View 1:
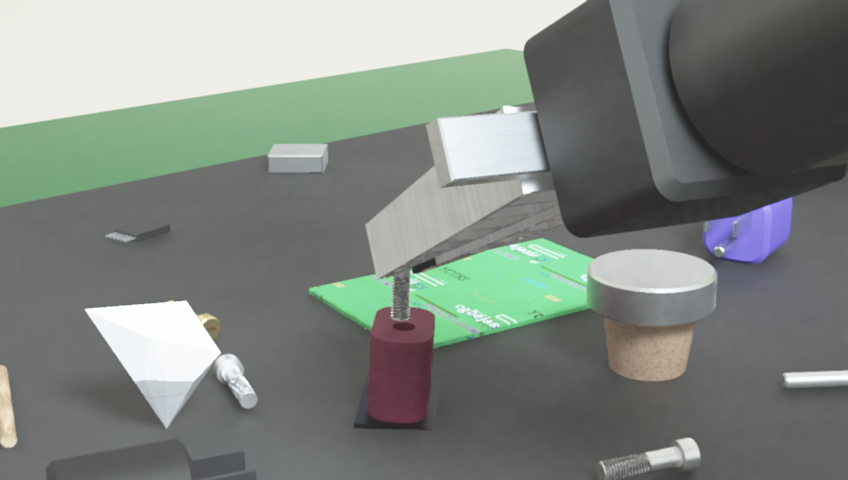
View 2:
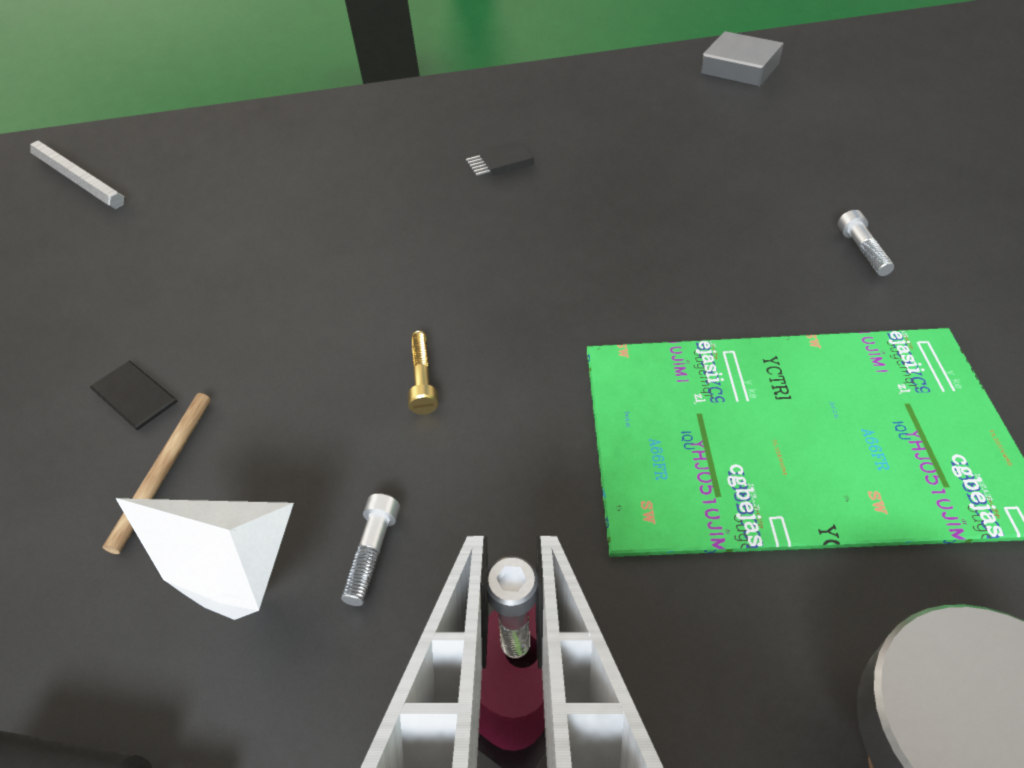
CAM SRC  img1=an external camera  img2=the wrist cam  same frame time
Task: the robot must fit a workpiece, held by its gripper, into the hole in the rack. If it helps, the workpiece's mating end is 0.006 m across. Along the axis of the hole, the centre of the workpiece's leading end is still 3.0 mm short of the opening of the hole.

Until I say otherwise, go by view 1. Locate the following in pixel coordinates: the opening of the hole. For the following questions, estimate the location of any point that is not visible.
(404, 326)
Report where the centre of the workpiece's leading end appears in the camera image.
(400, 318)
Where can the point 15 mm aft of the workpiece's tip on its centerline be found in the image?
(401, 273)
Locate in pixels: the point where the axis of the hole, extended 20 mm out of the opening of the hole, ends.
(407, 267)
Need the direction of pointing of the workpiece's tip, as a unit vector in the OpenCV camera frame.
[-0.02, 0.95, 0.30]
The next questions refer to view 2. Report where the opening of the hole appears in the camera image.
(522, 650)
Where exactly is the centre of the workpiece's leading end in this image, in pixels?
(515, 644)
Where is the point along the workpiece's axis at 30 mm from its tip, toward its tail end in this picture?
(511, 579)
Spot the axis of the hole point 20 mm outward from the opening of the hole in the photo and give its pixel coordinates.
(523, 613)
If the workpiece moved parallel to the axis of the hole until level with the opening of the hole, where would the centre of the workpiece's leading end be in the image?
(515, 649)
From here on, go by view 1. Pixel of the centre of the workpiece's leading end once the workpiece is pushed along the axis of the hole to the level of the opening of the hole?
(399, 327)
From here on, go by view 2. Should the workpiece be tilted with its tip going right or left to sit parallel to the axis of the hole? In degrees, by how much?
left, 2°
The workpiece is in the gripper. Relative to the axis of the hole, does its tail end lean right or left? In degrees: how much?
left, 2°
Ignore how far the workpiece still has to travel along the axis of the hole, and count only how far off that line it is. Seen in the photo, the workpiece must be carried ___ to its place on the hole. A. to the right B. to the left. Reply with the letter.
A
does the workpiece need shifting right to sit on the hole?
yes
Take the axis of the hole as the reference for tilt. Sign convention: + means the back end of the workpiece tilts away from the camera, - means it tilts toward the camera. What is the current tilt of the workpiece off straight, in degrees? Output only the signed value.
+2
